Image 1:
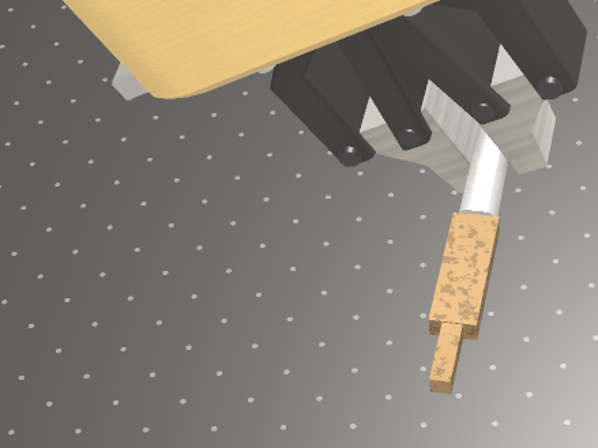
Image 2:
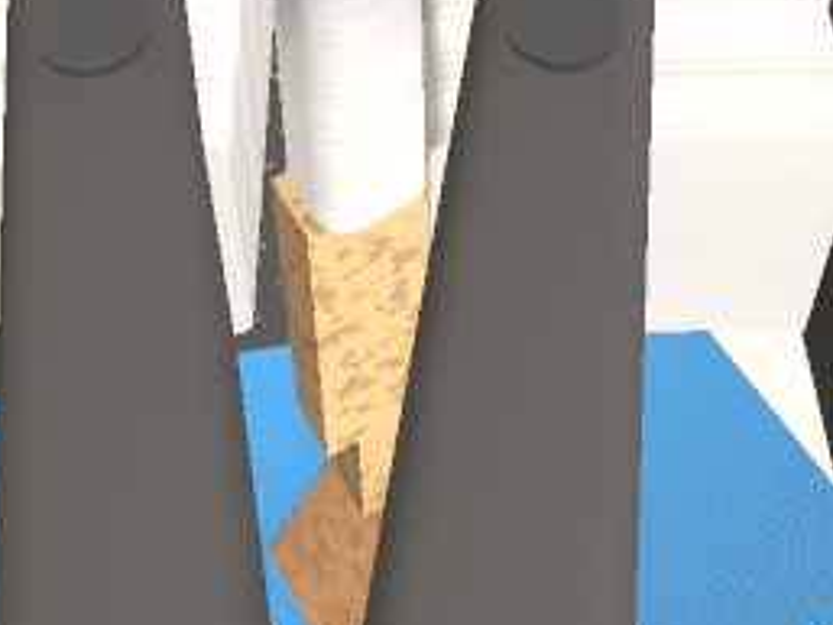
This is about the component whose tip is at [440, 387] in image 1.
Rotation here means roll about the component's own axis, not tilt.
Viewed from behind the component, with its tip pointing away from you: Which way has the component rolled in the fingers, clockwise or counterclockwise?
counterclockwise
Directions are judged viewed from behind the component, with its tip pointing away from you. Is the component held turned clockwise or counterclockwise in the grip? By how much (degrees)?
30.7° counterclockwise
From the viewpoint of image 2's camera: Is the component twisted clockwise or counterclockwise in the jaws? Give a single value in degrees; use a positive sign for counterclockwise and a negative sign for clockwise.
+30.7
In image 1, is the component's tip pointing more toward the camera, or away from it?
toward
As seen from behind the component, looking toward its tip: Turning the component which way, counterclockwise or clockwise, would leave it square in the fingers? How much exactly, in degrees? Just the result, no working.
30.7° clockwise
